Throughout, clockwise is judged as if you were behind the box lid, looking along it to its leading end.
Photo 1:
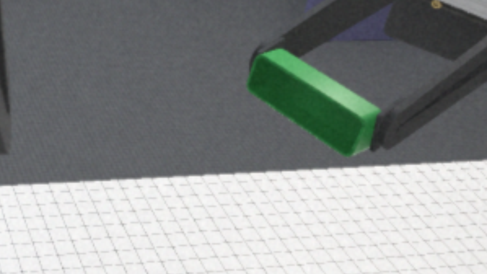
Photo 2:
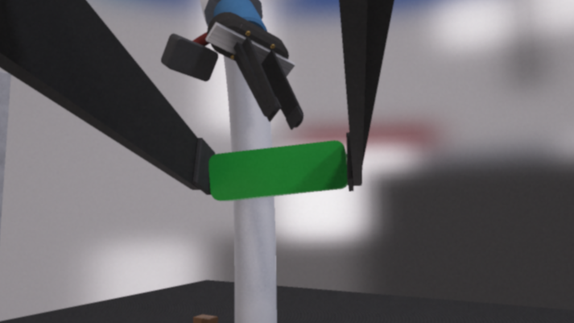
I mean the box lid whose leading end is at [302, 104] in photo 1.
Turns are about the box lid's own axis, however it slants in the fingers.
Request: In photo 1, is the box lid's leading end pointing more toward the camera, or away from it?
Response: toward

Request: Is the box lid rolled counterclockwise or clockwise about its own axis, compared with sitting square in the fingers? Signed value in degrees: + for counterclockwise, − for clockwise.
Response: 4.5

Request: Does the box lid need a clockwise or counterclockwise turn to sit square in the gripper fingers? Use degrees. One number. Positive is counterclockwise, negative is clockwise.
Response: -4.5
